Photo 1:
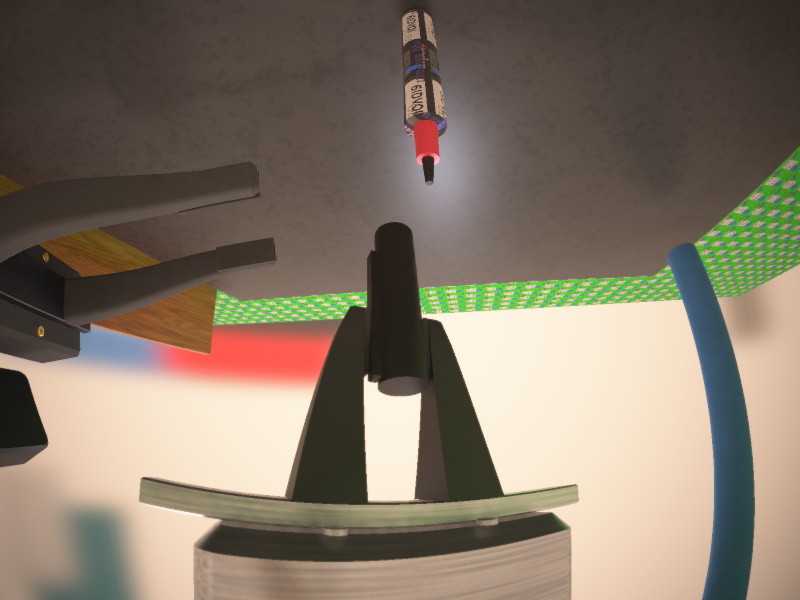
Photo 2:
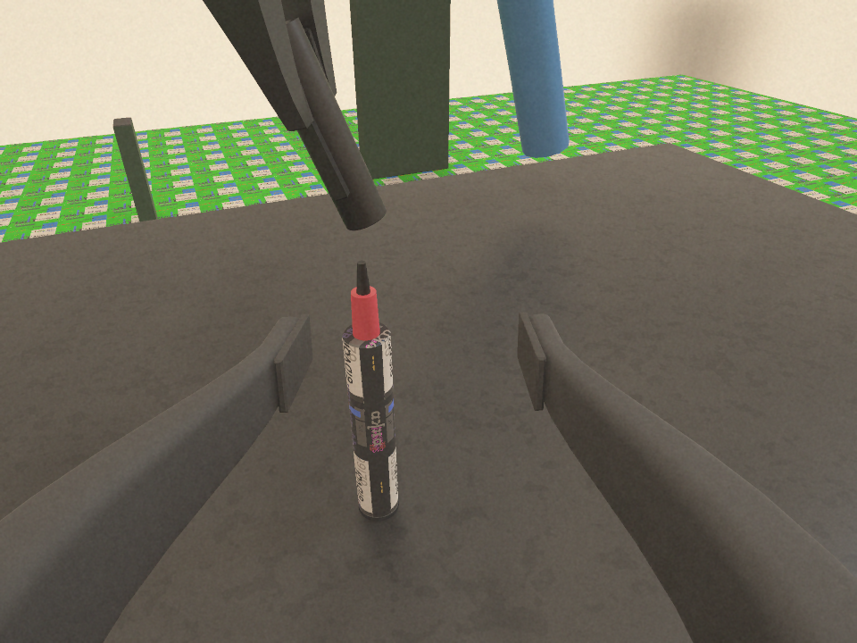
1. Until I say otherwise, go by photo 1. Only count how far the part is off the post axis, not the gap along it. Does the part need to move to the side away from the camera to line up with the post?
No

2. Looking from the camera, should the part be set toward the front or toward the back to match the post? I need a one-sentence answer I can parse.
It should be set toward the front.

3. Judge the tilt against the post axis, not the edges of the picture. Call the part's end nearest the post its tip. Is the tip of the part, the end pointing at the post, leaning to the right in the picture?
No

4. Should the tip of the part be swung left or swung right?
It should be swung right.

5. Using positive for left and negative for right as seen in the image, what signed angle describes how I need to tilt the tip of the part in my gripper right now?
-4°

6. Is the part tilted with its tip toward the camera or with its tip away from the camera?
It's tilted 21° with its tip away from the camera.

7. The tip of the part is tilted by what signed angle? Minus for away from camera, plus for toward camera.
-21°

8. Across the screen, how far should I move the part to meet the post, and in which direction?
12.9 mm to the right

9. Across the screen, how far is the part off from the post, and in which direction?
12.9 mm to the left
